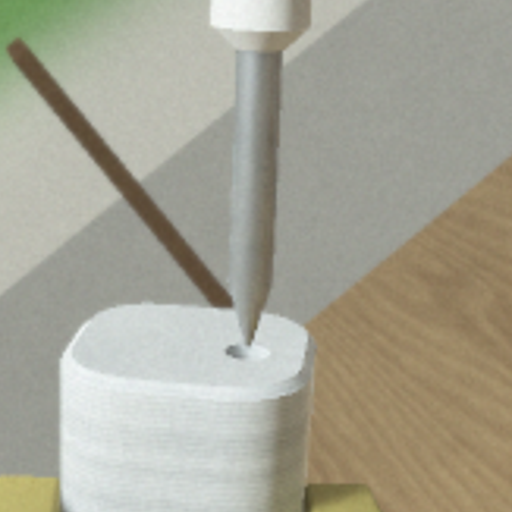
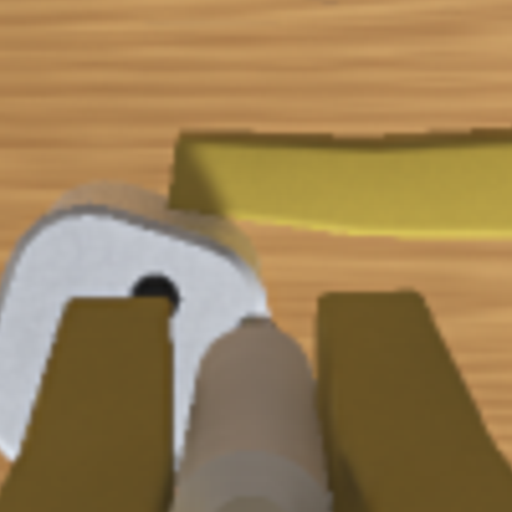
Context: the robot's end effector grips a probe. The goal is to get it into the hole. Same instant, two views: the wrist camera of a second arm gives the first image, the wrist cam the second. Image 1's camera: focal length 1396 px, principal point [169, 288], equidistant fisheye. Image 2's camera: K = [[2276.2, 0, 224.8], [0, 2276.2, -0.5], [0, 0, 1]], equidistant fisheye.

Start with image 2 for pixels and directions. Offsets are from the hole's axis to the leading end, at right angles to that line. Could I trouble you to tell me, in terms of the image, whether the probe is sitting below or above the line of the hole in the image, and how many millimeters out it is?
Below, 2.0 mm

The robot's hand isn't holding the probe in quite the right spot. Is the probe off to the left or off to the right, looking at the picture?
It's off to the right.
